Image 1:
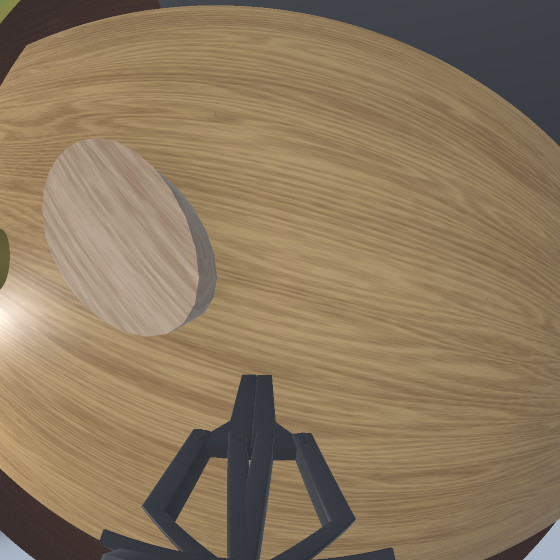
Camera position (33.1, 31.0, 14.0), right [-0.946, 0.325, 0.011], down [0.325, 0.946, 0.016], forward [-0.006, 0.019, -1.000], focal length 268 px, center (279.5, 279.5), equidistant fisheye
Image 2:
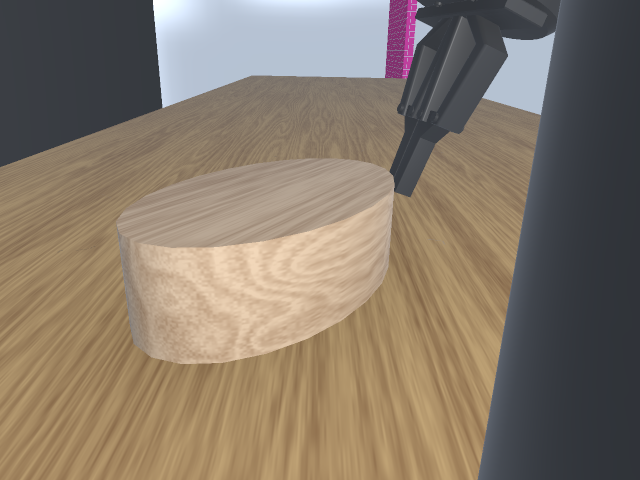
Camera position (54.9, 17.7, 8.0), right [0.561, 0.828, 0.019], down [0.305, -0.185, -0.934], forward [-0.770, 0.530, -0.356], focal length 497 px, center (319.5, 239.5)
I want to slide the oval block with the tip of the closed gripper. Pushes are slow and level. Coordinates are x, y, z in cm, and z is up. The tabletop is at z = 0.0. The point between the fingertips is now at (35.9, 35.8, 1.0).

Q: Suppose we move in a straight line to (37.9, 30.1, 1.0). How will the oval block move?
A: It slides along with almost no turn.

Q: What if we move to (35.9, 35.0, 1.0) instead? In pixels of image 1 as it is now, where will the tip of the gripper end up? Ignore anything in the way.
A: (251, 367)
